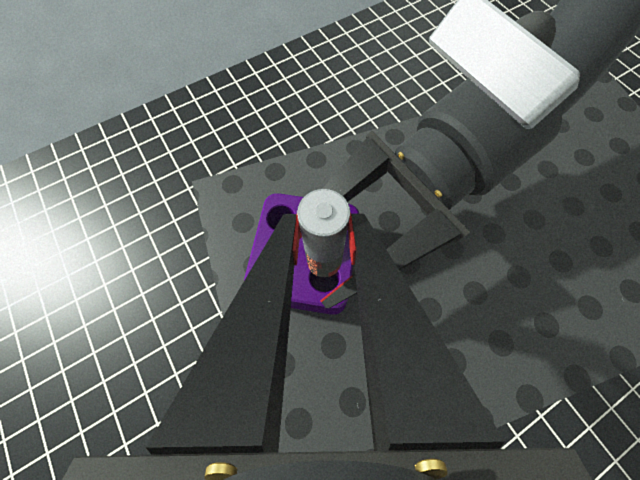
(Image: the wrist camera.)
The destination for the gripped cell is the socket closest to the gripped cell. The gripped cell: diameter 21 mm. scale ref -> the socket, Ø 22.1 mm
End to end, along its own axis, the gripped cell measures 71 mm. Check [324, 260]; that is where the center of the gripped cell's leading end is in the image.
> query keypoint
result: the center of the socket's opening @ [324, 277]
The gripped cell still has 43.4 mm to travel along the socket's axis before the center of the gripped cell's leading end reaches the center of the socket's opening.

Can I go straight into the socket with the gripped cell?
Yes. It's lined up and straight, so guide it straight in.
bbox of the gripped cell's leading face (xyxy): [307, 244, 341, 277]
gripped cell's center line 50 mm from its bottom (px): [324, 229]
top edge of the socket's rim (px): [324, 262]
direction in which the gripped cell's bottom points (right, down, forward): [0.00, 0.35, 0.94]
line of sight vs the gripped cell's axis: 16 deg
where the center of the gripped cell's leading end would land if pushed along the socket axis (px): [324, 277]
